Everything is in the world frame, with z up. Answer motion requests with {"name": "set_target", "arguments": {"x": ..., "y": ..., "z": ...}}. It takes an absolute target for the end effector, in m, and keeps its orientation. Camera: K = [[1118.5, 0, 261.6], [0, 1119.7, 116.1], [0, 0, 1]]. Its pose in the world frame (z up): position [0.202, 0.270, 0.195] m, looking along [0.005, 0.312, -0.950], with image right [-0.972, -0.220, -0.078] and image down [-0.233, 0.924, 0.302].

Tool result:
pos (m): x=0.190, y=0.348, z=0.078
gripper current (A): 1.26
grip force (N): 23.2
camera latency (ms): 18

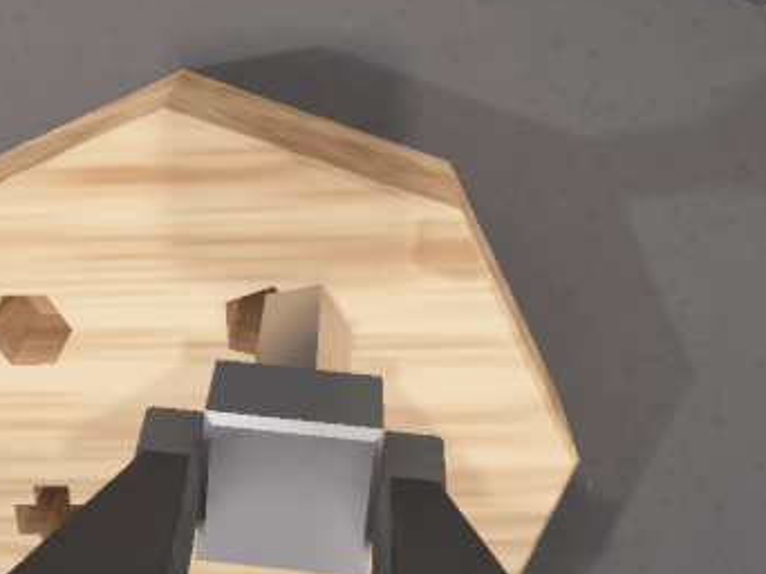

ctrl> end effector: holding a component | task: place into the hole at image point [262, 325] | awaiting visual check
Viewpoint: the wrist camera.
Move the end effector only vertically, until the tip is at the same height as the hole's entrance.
{"name": "set_target", "arguments": {"x": 0.190, "y": 0.348, "z": 0.057}}
